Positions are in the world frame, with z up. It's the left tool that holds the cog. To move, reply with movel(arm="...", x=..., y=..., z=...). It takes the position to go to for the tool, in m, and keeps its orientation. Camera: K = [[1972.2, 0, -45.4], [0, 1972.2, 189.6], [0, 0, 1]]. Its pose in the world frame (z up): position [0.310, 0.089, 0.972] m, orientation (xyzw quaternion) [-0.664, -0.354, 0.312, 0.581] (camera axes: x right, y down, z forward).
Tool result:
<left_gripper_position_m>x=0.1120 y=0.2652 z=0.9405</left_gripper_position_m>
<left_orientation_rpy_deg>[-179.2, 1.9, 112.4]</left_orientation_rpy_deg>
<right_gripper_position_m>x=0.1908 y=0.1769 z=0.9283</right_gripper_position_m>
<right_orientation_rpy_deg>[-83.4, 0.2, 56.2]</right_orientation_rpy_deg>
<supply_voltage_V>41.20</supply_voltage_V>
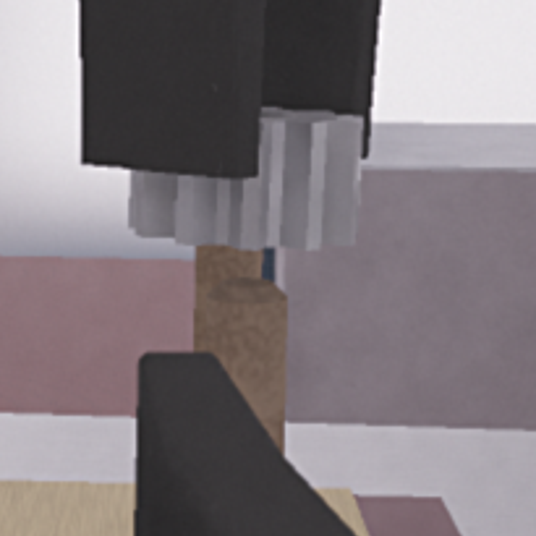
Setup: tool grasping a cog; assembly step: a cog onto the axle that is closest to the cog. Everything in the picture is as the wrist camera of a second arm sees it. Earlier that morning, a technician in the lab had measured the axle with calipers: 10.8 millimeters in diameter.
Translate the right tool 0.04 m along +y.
movel(arm="right", x=0.1908, y=0.2169, z=0.9283)
